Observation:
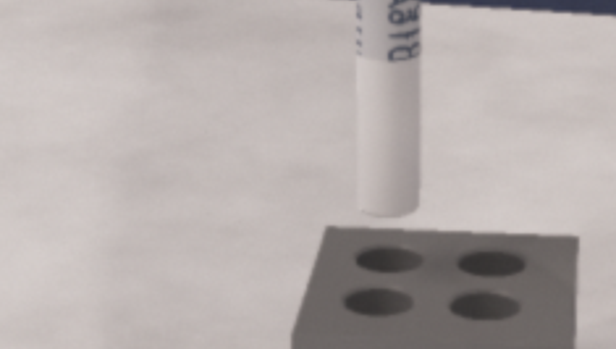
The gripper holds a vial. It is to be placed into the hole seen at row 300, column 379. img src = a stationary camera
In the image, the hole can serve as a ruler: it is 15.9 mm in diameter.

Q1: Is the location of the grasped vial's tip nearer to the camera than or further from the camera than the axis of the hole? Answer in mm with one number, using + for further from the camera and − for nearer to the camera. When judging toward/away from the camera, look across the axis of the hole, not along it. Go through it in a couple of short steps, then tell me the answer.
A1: Tip at (388, 207), hole at (379, 300)
Gap along the axis ≈ 16.4 mm
Pushed straight in, it lands at (388, 273)
Its miss has a component of 27.0 px further from the camera
Scale that way ≈ 1.79 px/mm
Offset = 27.0 / 1.79 = 15.1 mm
=> 15.1
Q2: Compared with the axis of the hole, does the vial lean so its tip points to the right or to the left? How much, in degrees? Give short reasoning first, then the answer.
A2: Tip at (388, 207)
30 mm back along its center line: (388, 83)
If it were straight, that would be at (388, 83)
The difference has a component of 0.0 px to the right
At about 4.45 px/mm, that's 0.0 / 4.45 = 0.0 mm
Its tail end leans asin(0.0 / 30) = 0° that way
=> 0°
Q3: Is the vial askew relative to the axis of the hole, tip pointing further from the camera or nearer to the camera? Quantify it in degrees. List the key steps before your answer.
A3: If it were straight, the vial would be seen about 68° from end-on
It's seen about 68° from end-on
Its tail end leans 68 - 68 = 0°
=> 0°
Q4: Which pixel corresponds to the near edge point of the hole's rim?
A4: (379, 314)
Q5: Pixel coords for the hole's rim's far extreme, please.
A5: (379, 285)
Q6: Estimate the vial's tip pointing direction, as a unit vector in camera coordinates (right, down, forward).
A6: [0.00, 0.93, 0.37]
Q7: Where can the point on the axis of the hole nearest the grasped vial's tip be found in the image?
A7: (378, 233)
